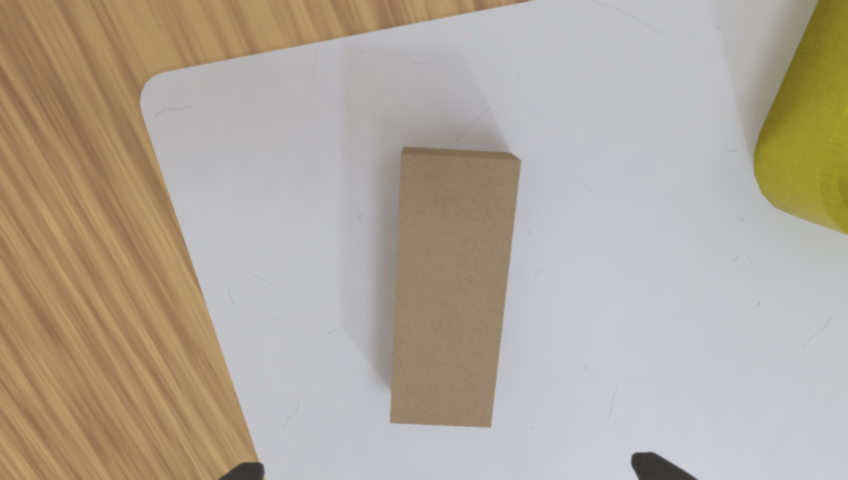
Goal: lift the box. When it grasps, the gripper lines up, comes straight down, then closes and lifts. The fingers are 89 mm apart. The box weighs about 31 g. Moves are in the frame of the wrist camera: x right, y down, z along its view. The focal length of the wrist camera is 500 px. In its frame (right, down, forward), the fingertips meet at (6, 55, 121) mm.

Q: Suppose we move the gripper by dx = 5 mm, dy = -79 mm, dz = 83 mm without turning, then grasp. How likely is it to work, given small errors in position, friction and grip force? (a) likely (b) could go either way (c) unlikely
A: a

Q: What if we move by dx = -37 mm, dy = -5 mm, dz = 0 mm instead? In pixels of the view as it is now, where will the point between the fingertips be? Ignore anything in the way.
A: (296, 443)

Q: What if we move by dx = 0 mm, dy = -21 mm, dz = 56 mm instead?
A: (439, 334)

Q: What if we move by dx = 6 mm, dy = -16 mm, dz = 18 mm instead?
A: (464, 376)
